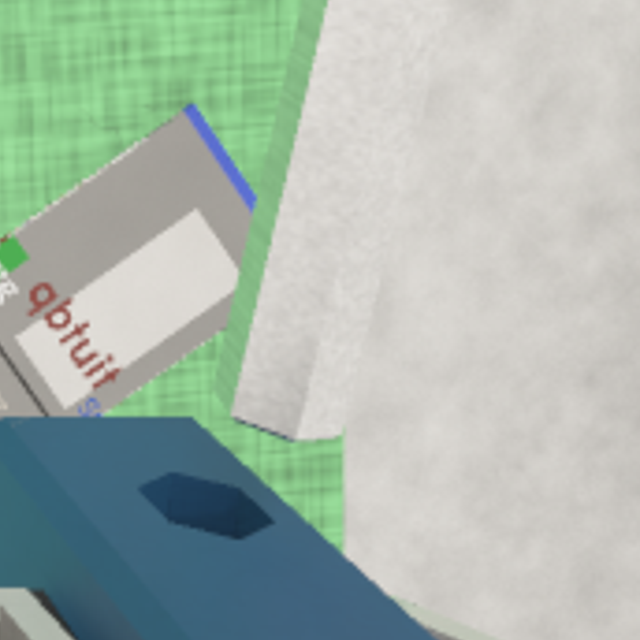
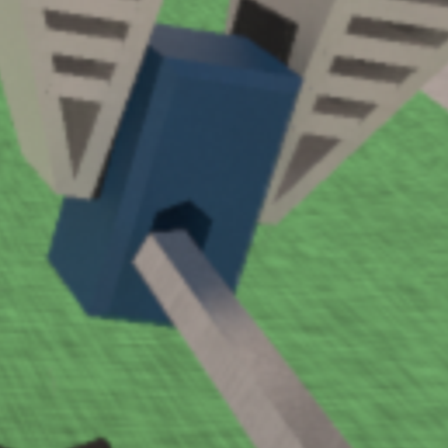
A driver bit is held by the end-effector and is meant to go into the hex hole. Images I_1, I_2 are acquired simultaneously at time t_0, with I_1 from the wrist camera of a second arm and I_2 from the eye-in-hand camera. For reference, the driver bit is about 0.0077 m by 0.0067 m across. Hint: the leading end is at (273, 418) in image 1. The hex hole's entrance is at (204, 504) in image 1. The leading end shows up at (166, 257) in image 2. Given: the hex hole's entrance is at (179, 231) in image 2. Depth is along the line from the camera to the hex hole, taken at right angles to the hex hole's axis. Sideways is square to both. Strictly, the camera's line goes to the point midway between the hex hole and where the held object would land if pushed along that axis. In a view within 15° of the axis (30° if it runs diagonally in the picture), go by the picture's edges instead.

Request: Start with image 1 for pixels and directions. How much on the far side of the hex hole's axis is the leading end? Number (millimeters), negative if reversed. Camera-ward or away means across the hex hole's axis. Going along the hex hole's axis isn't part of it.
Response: +2.9
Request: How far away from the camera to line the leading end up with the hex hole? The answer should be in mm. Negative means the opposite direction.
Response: -2.9
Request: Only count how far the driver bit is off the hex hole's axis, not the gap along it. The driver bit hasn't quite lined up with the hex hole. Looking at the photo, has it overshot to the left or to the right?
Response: It has overshot to the right.
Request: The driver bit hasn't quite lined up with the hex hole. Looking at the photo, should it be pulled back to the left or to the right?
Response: It should be pulled back to the left.
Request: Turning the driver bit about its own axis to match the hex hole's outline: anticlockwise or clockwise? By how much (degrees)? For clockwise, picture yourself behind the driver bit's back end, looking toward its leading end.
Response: Anticlockwise, 13.7°
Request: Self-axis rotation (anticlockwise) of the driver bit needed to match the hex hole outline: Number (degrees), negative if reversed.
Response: +13.7
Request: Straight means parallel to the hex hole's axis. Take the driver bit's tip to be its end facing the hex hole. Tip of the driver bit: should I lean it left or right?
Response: Right.
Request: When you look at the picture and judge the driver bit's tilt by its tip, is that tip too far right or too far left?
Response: The tip is too far left.
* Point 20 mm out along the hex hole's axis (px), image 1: (241, 228)
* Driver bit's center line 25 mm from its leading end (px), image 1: (358, 64)
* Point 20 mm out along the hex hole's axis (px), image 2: (264, 322)
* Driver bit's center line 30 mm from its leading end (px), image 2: (277, 412)
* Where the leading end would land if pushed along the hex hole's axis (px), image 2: (144, 231)
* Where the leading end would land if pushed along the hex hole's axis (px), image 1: (261, 499)
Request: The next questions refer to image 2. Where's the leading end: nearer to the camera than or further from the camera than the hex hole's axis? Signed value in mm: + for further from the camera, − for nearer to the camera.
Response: -3.0
